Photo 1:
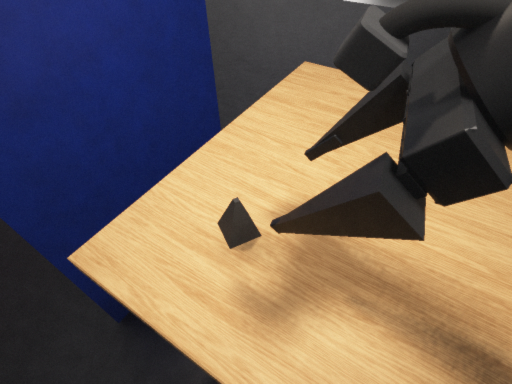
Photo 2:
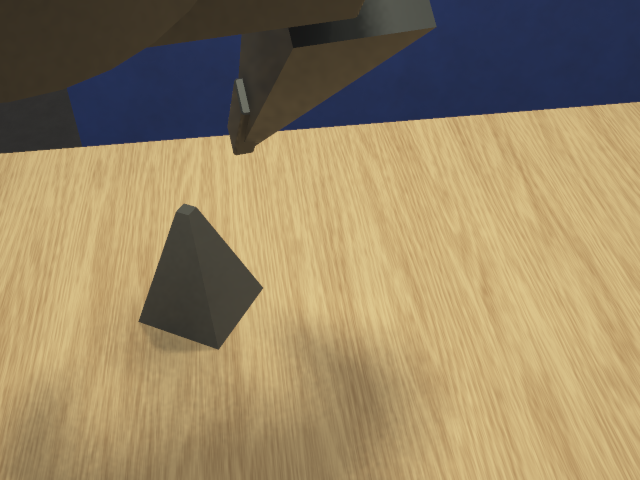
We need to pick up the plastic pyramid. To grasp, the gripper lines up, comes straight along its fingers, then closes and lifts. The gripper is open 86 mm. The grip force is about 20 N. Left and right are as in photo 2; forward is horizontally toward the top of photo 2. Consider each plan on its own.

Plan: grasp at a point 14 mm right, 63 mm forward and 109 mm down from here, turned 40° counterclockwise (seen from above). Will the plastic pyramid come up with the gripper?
No

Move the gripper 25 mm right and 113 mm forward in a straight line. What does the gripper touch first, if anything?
Nothing

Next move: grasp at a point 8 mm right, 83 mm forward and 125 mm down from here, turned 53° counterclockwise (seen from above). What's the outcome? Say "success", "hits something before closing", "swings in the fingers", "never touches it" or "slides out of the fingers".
success

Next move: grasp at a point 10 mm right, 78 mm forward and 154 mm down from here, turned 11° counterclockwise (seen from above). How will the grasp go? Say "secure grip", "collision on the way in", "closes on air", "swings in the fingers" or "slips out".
collision on the way in

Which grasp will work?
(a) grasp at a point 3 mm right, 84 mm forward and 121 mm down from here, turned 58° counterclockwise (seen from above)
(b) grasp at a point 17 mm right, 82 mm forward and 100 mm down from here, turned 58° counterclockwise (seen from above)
(a)

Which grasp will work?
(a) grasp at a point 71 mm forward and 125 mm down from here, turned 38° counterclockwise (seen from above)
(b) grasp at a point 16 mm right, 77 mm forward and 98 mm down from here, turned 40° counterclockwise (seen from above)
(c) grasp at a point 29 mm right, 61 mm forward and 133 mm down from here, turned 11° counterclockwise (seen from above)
(a)

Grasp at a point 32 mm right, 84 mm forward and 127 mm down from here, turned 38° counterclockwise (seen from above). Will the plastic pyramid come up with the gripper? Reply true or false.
false

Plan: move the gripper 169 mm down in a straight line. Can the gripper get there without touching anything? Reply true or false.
false

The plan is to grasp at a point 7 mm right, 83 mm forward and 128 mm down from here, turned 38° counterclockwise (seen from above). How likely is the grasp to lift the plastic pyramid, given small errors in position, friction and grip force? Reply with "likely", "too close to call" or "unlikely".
likely
